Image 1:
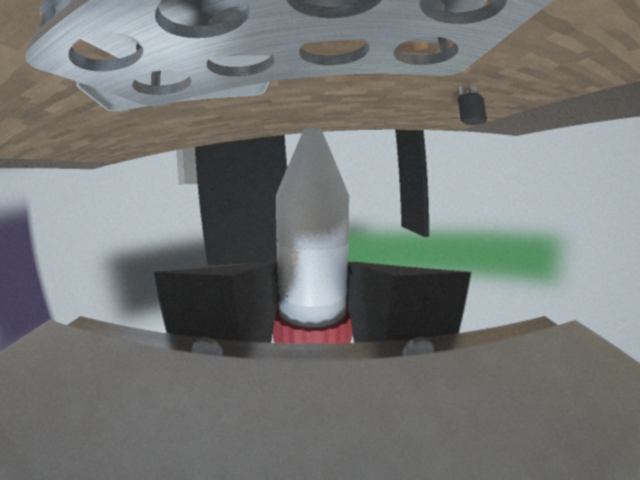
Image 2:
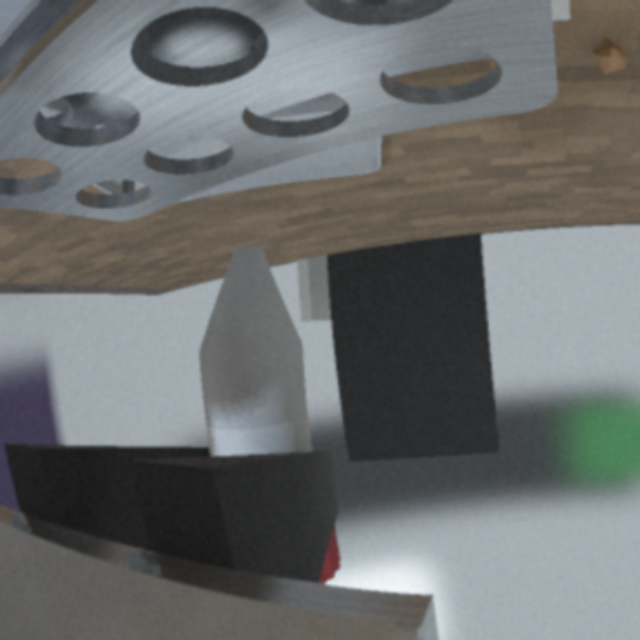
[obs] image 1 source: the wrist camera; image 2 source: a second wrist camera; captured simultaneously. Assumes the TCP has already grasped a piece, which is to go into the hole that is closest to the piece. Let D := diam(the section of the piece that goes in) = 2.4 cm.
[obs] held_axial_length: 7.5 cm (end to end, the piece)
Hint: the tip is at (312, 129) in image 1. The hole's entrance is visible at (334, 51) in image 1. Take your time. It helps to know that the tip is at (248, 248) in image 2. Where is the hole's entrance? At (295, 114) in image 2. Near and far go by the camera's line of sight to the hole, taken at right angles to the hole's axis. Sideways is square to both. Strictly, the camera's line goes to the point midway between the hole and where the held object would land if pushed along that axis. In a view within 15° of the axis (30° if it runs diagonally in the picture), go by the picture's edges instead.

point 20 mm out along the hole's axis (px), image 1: (339, 101)
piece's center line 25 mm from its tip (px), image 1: (312, 205)
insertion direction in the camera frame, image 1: [-0.08, -0.98, -0.16]
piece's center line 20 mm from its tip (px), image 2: (250, 340)
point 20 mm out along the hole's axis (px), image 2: (293, 195)
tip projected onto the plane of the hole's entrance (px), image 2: (252, 122)
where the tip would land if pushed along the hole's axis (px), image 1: (305, 48)
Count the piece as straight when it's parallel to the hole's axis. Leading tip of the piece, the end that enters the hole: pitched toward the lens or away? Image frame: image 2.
Toward the lens
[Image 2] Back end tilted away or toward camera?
away
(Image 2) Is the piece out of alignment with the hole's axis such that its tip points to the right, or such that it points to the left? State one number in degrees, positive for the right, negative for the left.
+3
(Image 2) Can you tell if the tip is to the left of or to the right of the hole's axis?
left
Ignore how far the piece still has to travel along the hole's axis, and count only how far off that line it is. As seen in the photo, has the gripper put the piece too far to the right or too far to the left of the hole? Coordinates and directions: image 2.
It has put it too far to the left.
